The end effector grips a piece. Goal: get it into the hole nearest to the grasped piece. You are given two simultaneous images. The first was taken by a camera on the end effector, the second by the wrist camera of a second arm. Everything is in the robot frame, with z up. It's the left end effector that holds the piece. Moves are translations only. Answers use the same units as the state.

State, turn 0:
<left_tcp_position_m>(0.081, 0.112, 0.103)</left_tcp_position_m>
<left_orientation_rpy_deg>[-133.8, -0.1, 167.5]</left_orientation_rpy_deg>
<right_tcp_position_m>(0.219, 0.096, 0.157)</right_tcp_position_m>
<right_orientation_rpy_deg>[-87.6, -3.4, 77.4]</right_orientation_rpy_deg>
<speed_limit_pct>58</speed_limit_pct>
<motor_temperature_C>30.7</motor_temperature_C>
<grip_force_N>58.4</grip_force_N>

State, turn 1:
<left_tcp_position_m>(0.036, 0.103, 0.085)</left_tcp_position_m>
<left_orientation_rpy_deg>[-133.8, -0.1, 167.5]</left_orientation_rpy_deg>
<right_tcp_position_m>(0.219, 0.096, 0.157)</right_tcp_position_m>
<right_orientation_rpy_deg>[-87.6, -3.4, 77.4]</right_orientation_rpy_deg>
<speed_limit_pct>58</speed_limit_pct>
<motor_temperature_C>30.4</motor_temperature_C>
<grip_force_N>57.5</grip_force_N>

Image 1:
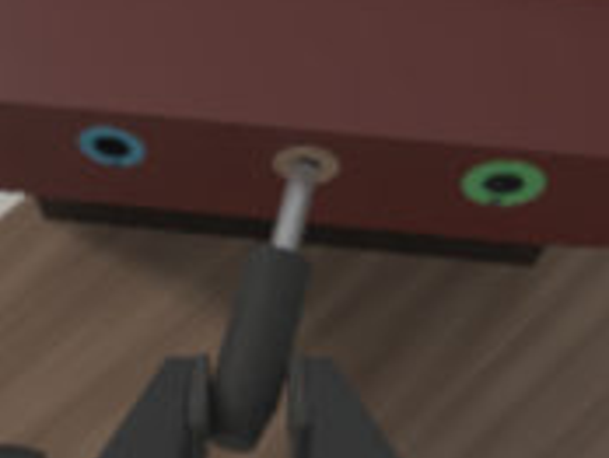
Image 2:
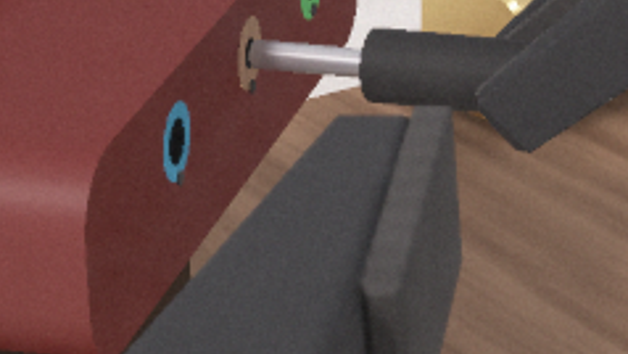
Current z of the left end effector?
0.085 m
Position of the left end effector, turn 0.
(0.081, 0.112, 0.103)
